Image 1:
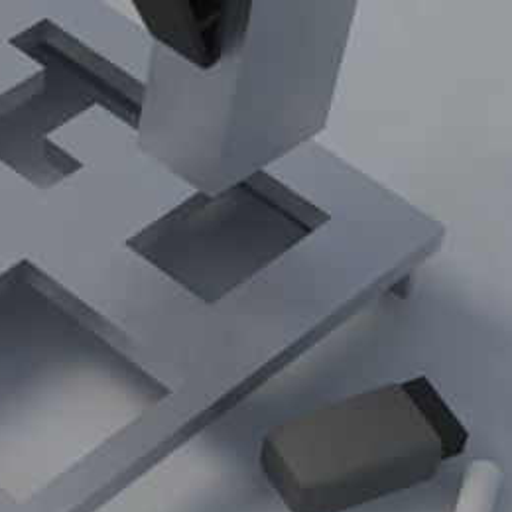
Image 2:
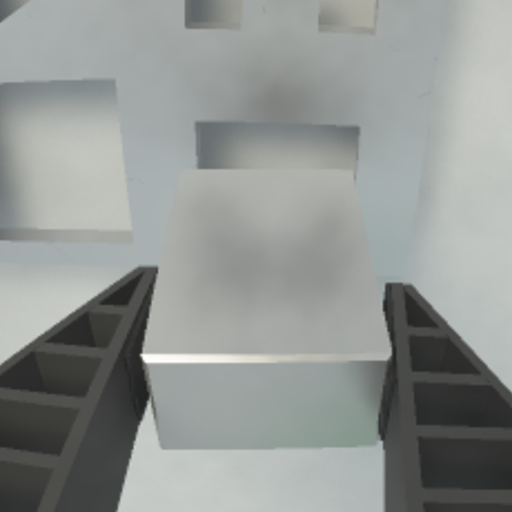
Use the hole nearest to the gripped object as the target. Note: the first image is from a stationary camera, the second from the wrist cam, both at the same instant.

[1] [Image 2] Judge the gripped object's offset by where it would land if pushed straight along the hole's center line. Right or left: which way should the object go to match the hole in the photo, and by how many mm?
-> Right, 1.4 mm

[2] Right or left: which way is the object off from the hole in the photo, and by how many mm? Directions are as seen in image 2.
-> Left, 1.4 mm

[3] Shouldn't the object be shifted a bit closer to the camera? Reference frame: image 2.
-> No

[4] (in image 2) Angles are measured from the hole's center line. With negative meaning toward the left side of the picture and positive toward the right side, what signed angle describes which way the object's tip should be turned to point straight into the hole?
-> +4°
